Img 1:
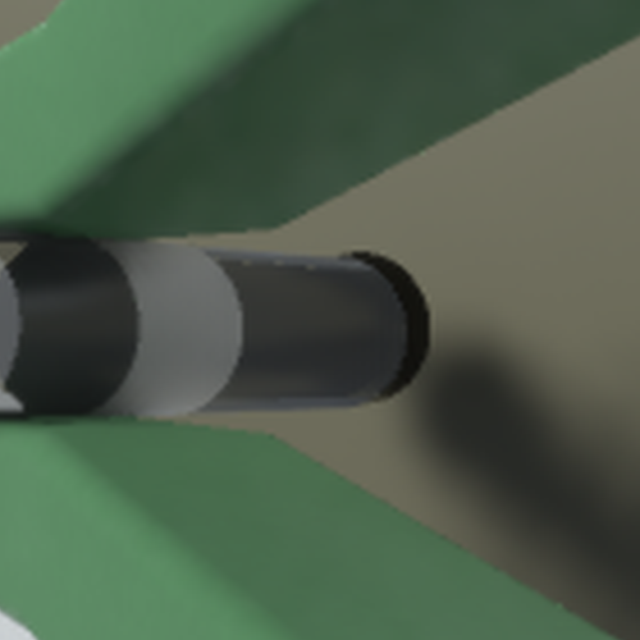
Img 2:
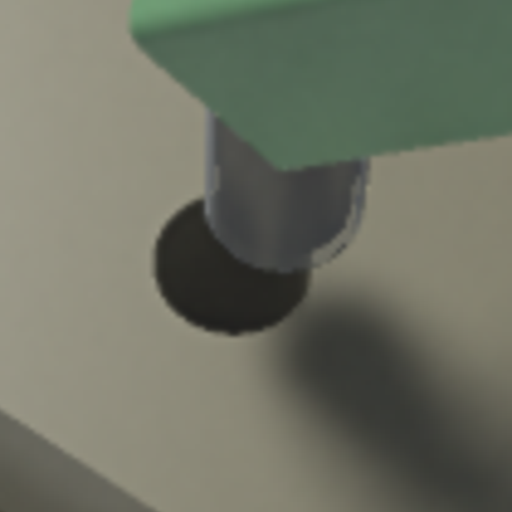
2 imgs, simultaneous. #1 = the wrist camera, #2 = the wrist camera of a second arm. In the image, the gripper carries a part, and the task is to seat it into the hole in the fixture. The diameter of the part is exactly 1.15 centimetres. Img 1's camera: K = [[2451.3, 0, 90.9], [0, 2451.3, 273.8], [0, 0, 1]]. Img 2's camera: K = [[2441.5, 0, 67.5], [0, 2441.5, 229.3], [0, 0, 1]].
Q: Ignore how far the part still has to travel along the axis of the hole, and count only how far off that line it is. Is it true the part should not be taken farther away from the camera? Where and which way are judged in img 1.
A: No

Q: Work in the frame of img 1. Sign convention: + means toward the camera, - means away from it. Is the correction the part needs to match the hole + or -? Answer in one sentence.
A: The correction is -.

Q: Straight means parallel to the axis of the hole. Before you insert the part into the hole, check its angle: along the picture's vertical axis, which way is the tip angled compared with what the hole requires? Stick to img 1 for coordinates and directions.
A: Down

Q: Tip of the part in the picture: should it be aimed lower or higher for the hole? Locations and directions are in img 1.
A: higher

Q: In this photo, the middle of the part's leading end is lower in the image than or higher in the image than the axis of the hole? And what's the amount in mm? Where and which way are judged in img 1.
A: 0 mm
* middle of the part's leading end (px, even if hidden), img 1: (343, 333)
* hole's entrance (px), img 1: (360, 328)
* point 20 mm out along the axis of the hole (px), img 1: (241, 335)
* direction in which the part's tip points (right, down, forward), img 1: [0.55, 0.03, 0.84]
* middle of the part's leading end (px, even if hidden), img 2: (283, 209)
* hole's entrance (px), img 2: (232, 262)
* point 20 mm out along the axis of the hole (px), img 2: (241, 134)
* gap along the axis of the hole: 10 mm
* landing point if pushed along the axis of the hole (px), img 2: (277, 270)
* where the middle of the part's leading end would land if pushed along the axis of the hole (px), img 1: (400, 329)

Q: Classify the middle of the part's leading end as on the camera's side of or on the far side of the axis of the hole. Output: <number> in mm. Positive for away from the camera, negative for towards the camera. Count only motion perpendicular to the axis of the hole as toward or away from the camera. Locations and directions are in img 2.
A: 0
